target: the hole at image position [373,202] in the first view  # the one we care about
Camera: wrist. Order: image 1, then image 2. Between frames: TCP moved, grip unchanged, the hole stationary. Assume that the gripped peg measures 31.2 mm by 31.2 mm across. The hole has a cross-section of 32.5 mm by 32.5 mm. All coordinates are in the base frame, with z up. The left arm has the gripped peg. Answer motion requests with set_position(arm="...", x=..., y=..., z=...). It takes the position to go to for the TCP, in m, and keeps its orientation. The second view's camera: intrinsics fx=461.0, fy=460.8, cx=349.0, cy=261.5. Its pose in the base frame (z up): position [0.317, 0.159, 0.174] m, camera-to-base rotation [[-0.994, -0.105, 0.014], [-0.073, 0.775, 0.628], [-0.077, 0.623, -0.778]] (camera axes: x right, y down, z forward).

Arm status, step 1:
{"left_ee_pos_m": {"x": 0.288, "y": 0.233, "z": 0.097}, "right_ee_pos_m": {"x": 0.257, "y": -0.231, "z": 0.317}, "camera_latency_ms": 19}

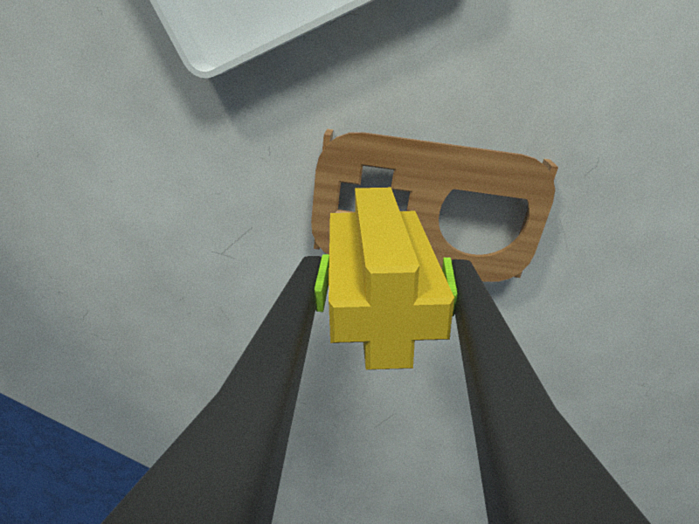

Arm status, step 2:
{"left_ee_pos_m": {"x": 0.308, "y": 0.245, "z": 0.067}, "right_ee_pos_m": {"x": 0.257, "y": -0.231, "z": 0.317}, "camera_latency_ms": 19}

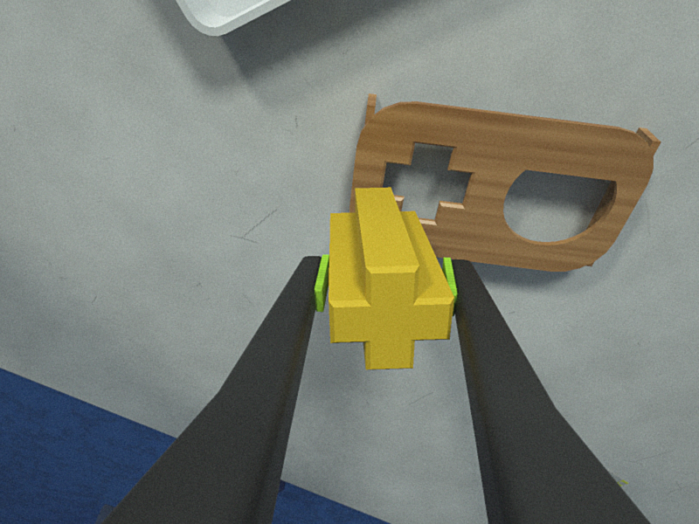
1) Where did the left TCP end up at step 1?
{"x": 0.288, "y": 0.233, "z": 0.097}

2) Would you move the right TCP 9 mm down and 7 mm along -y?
set_position(arm="right", x=0.257, y=-0.238, z=0.308)
